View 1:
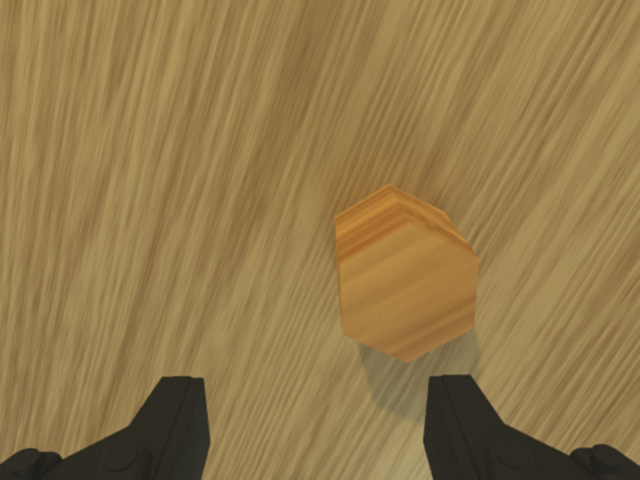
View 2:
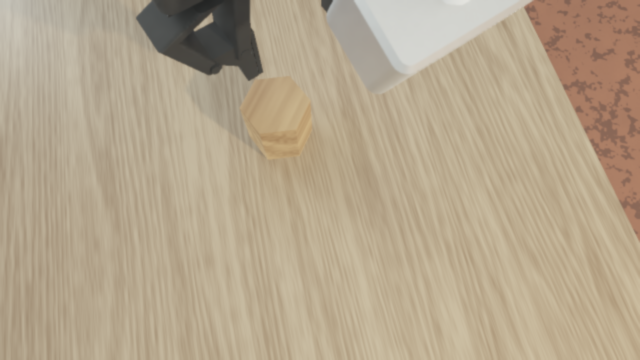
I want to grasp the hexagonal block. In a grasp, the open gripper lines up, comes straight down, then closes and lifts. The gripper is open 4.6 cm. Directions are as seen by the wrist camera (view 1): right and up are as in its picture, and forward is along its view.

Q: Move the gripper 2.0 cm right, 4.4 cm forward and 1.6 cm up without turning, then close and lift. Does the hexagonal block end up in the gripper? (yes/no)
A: yes

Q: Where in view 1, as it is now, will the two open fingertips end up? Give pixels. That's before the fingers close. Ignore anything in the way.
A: (308, 305) and (461, 305)
